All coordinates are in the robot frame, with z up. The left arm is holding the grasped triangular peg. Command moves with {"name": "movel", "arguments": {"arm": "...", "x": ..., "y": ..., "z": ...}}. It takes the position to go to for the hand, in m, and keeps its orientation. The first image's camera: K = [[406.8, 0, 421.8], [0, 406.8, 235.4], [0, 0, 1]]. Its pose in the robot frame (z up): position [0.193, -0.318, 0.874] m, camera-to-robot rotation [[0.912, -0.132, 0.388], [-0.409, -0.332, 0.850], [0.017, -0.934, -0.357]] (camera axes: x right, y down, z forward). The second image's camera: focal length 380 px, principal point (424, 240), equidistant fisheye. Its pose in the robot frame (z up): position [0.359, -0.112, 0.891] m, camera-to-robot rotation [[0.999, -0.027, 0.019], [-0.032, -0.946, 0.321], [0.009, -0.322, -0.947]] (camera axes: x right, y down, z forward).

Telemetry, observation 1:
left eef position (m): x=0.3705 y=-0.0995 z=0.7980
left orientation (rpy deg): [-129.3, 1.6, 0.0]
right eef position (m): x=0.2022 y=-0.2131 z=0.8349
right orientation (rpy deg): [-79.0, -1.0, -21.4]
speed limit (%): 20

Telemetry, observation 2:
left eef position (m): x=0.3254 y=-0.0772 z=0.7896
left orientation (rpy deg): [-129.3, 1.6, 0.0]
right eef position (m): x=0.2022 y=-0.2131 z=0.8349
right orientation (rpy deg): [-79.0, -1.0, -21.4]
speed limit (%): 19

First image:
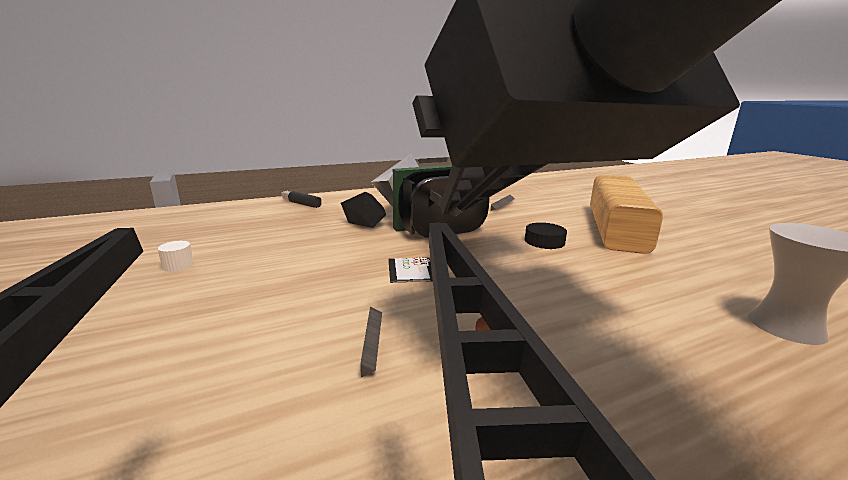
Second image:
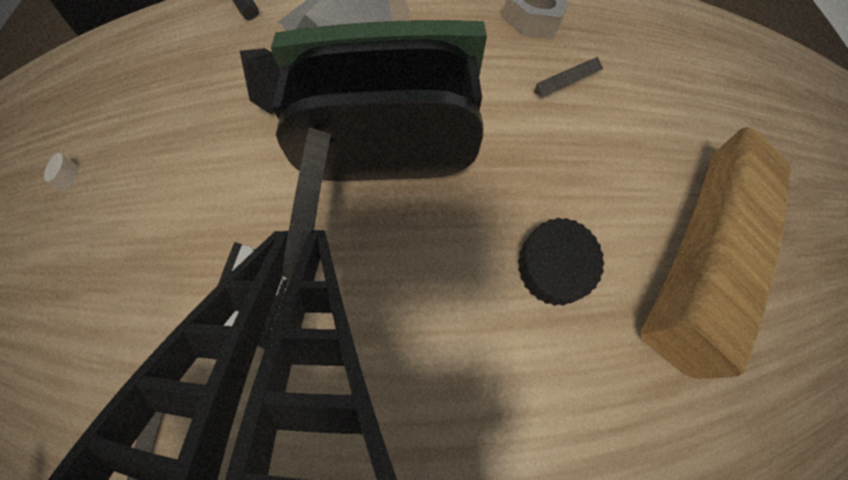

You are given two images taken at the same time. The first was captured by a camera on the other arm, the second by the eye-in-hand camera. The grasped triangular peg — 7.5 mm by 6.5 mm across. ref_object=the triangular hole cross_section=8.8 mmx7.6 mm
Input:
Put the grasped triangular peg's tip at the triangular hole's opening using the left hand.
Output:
{"name": "movel", "arguments": {"arm": "left", "x": 0.3256, "y": -0.0757, "z": 0.7830}}
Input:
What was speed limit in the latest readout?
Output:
19%
